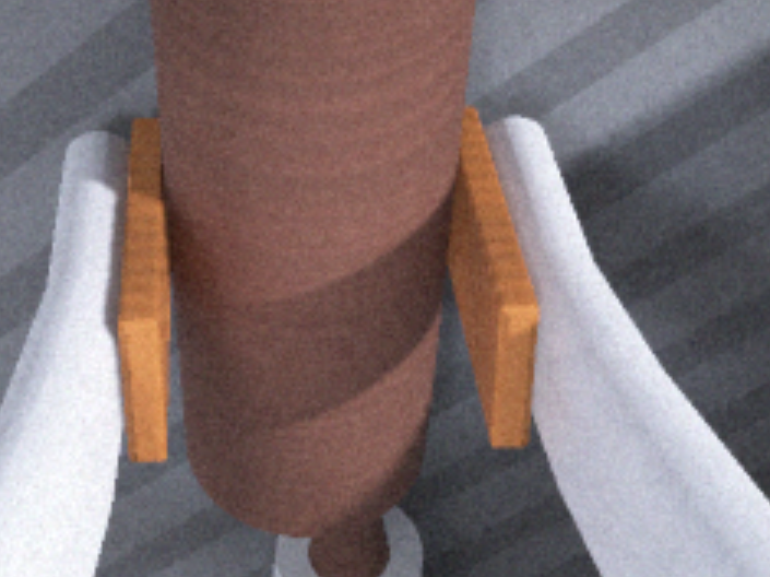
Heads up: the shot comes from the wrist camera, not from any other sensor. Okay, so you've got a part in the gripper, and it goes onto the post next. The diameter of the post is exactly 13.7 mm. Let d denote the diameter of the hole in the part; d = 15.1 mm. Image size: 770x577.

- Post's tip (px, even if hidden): [350, 495]
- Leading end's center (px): [305, 435]
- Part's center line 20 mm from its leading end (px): [308, 264]
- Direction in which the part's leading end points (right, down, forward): [0.01, 0.65, 0.76]
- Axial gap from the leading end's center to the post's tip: 7 mm
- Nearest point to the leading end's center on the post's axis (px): [352, 444]
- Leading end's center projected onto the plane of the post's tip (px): [305, 486]
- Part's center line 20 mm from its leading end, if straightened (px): [304, 264]

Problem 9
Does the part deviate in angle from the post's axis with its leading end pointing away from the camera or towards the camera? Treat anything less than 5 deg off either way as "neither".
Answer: neither

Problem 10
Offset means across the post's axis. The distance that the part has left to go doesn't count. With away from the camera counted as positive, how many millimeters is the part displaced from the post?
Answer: 1 mm

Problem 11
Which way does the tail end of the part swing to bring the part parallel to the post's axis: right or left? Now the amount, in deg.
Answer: 1 deg left
